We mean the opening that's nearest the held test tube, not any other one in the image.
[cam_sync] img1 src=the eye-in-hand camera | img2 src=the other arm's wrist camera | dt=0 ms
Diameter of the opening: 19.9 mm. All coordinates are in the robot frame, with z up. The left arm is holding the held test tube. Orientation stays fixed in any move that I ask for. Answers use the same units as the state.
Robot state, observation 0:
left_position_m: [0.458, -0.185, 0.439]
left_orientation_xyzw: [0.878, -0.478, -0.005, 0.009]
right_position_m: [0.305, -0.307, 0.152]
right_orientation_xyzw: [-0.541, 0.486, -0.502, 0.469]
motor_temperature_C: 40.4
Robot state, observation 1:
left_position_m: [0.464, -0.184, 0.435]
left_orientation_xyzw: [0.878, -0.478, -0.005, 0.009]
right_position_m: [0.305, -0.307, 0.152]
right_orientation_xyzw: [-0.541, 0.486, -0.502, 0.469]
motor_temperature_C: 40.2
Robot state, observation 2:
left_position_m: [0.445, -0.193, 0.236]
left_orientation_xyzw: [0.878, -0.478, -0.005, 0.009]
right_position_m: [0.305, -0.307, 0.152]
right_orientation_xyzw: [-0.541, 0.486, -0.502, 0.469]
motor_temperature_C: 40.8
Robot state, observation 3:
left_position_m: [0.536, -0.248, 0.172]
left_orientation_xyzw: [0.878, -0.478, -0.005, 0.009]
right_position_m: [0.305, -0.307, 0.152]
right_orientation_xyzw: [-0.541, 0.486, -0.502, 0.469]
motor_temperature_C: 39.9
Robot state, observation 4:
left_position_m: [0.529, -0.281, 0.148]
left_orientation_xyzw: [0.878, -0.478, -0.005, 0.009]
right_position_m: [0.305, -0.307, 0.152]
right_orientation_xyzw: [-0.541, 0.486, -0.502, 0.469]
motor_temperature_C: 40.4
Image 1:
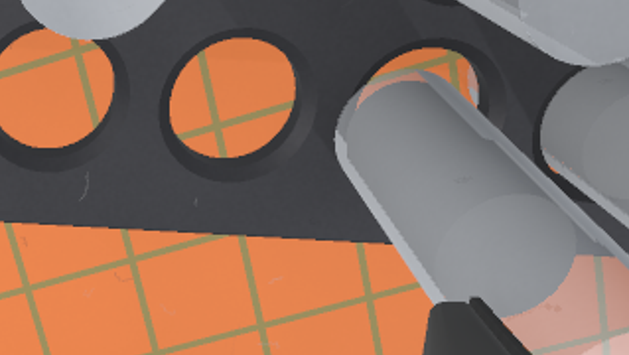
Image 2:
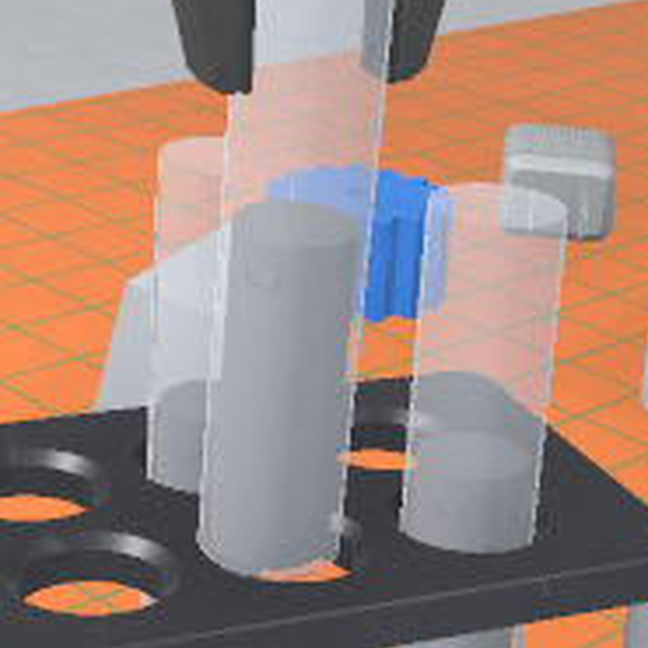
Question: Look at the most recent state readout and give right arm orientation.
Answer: [-0.541, 0.486, -0.502, 0.469]
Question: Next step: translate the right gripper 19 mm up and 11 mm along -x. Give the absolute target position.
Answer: [0.294, -0.307, 0.171]
